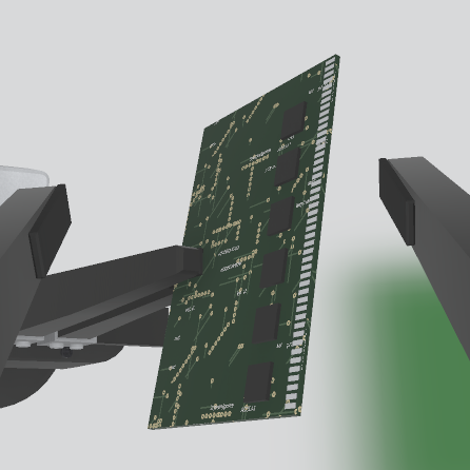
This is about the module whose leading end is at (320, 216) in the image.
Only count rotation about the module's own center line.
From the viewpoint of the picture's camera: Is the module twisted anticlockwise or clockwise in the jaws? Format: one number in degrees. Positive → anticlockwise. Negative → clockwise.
-12

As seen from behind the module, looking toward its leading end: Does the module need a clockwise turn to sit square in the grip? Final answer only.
yes

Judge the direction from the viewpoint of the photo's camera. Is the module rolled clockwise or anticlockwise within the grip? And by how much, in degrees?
clockwise, 12 degrees

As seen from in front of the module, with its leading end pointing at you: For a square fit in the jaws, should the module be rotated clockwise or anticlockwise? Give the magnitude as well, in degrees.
anticlockwise, 12 degrees
